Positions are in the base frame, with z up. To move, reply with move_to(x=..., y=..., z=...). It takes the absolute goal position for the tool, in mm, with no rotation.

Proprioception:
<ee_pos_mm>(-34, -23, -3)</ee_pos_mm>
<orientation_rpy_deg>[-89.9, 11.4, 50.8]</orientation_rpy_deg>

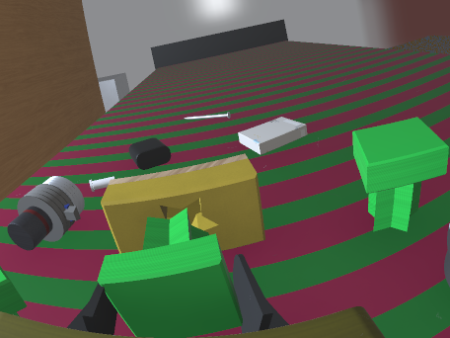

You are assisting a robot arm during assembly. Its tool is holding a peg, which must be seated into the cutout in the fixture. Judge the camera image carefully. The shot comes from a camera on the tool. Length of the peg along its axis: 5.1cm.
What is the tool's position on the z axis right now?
-3 mm
